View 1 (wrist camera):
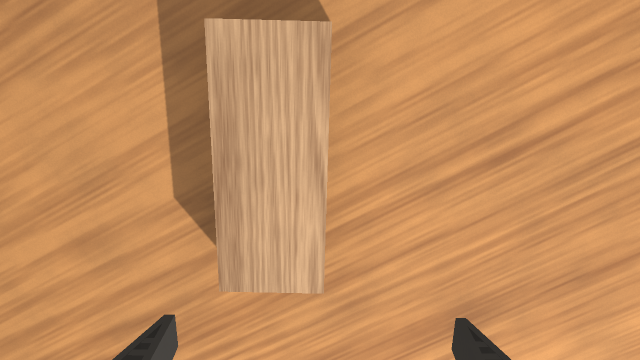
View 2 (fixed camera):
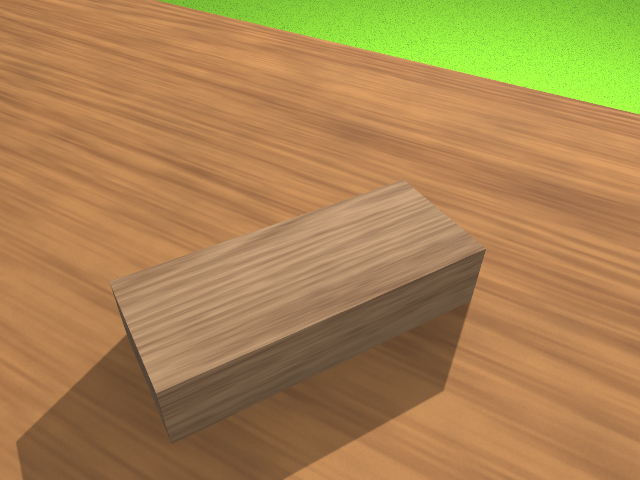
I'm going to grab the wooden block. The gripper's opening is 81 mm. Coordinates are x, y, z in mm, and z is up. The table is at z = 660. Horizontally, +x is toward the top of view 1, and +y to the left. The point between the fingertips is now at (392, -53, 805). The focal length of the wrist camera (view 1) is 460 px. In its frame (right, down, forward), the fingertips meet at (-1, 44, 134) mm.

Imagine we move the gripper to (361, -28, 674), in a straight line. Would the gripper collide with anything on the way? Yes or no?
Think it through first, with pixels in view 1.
Path of the gripper's tip: (315, 332) to (275, 232)
Height above the table: 145 mm to 14 mm
Nothing is in the way.
Answer: No
